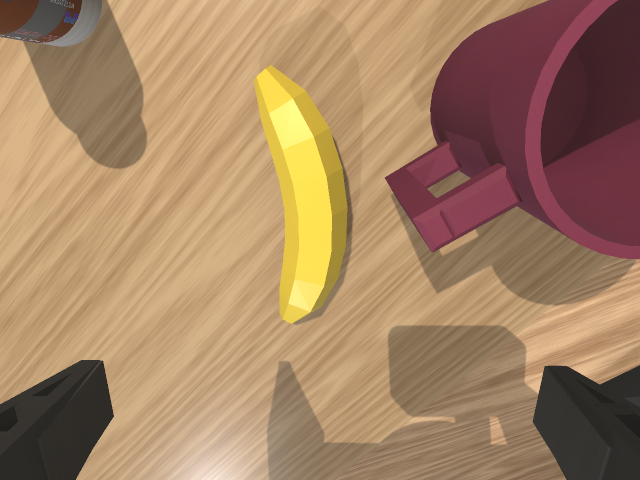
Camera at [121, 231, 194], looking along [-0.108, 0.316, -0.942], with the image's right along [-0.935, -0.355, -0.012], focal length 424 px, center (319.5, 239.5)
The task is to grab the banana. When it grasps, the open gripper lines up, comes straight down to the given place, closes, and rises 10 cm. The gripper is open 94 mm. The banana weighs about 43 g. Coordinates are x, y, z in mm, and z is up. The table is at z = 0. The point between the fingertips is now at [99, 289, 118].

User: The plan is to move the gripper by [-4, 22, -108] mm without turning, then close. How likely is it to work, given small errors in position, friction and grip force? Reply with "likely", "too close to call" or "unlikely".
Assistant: too close to call

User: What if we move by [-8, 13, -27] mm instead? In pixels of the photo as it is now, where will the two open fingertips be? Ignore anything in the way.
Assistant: [171, 371] and [495, 375]
